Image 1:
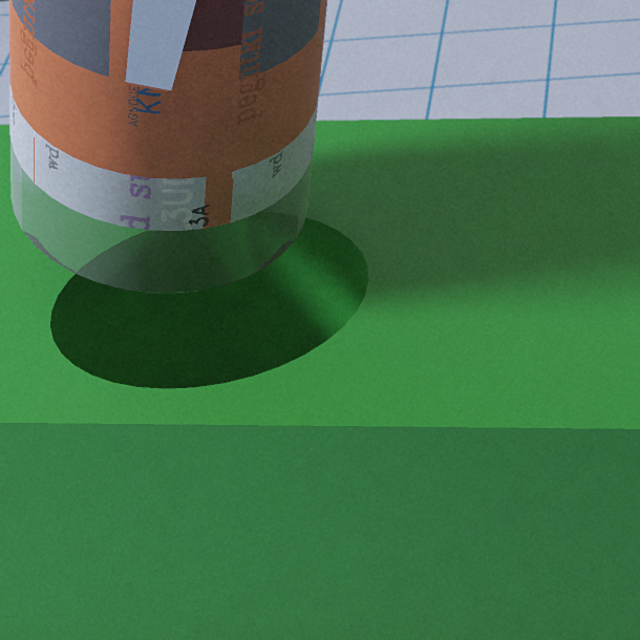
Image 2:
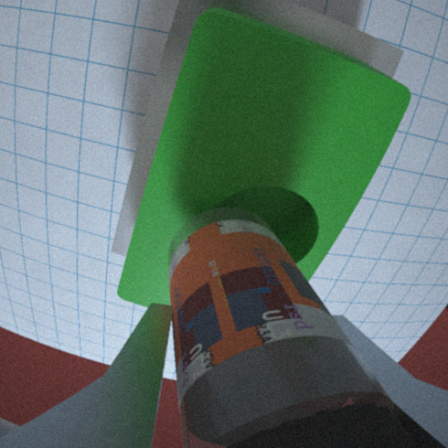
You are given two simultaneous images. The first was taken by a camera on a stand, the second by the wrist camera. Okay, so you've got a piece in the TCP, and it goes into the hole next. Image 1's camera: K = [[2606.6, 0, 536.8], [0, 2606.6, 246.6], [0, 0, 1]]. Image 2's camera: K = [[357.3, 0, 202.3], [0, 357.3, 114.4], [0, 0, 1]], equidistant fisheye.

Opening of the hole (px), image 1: (209, 295)
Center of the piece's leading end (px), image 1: (160, 203)
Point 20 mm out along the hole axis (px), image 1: (184, 170)
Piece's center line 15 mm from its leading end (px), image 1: (164, 120)
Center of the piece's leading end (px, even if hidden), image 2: (222, 255)
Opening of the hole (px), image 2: (263, 234)
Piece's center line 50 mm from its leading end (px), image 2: (254, 344)
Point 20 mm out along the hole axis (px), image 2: (266, 269)
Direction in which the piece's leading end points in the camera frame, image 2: [-0.12, -0.13, 0.98]
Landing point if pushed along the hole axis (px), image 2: (223, 243)
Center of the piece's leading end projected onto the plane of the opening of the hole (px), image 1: (169, 244)

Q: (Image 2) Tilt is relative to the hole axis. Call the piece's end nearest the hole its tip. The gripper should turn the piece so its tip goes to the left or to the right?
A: So the tip goes to the right.

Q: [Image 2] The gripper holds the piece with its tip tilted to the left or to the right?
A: The tip is tilted to the left.

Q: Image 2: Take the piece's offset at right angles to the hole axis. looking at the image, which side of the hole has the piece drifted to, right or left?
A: left

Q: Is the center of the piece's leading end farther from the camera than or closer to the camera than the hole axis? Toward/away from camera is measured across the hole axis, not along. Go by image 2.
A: Farther

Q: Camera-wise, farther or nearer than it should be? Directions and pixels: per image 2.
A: Farther

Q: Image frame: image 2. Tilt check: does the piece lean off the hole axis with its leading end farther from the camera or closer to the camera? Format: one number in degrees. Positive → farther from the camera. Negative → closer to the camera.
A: 11

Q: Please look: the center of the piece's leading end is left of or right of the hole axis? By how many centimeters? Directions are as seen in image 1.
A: Left, 0.4 cm
